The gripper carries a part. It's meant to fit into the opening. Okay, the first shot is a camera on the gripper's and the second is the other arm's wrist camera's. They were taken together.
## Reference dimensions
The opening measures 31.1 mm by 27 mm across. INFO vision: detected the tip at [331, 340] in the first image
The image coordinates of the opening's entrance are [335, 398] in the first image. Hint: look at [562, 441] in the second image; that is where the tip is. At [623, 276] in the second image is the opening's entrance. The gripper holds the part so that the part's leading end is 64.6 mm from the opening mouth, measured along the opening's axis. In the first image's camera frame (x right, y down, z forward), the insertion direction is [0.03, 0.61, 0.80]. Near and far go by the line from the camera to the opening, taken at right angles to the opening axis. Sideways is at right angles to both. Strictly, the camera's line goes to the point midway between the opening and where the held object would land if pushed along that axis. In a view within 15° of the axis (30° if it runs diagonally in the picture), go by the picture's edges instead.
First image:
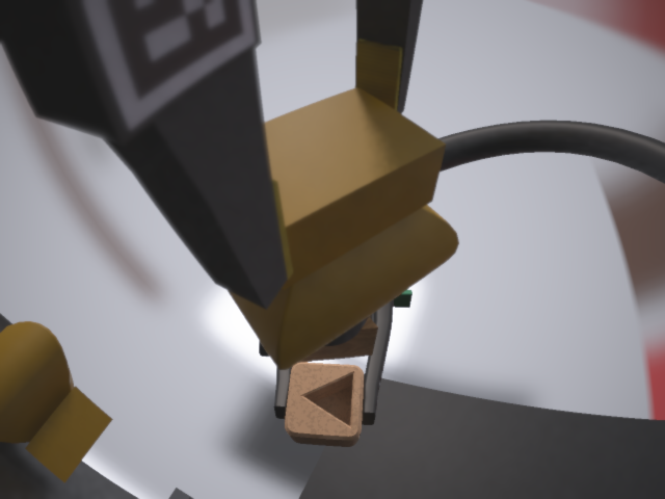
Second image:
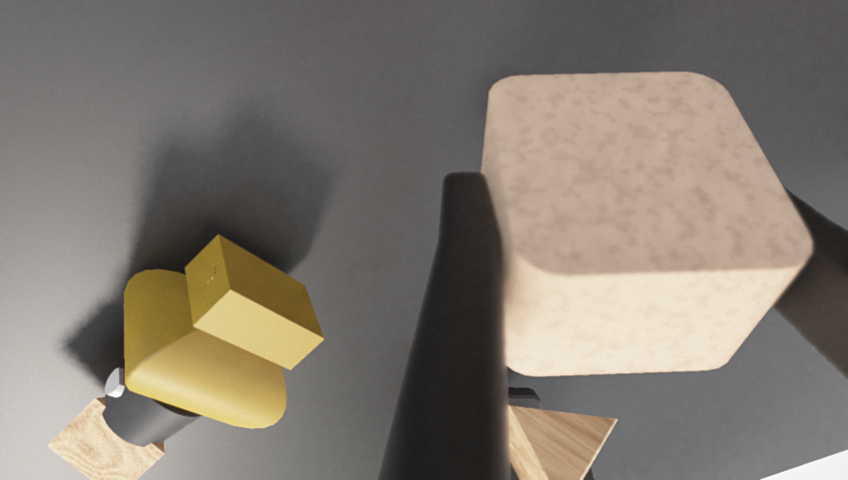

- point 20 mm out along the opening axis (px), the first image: [335, 388]
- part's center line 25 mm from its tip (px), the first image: [330, 311]
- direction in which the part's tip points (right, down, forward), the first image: [0.03, 0.61, 0.80]
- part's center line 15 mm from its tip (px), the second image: [553, 461]
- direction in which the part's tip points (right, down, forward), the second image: [0.00, -0.64, -0.77]
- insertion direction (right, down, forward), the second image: [0.00, -0.64, -0.77]
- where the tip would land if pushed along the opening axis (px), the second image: [623, 308]
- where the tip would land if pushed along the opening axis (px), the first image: [333, 385]
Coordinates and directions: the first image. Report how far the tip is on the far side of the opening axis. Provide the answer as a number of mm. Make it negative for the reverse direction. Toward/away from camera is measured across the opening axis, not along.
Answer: 7.3
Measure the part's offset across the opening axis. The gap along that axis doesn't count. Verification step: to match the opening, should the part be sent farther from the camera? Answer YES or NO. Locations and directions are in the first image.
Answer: NO
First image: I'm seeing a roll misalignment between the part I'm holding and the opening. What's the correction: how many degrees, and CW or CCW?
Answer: 40° CW
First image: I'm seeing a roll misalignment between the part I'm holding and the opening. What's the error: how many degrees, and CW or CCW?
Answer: 40° CCW
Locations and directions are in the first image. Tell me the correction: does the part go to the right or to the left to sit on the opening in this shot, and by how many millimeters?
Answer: To the right, 1.0 millimeters
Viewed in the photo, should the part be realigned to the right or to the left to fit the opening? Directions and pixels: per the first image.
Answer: Right
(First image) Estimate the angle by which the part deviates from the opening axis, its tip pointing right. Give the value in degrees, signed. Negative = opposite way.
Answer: 0
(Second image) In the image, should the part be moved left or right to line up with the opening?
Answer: Left
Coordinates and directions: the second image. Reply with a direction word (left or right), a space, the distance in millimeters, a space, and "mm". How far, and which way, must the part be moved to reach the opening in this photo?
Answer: left 2.3 mm
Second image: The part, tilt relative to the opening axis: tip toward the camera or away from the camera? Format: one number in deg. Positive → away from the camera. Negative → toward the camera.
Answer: 0
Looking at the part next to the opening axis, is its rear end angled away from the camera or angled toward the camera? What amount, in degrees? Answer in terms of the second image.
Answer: 0°
